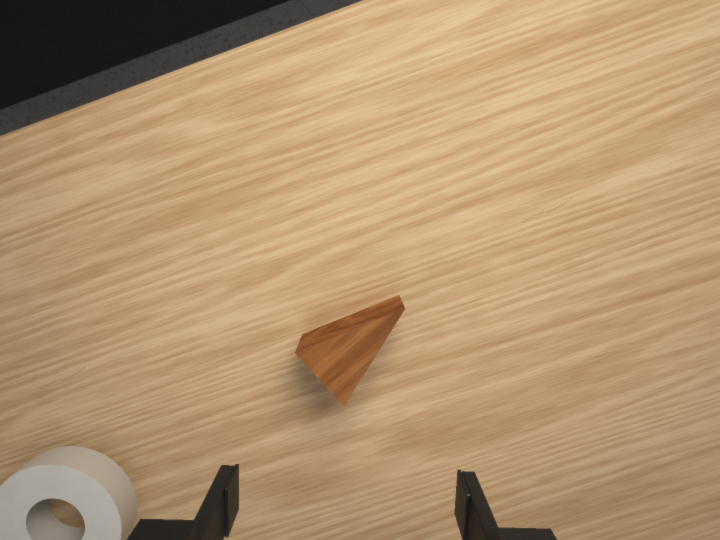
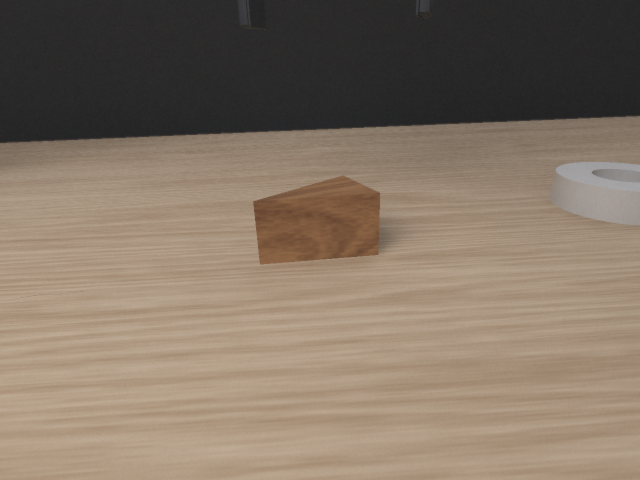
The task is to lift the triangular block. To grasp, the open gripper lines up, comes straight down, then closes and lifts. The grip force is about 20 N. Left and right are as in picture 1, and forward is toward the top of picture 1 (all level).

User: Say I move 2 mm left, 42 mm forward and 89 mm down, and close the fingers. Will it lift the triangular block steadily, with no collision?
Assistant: Yes
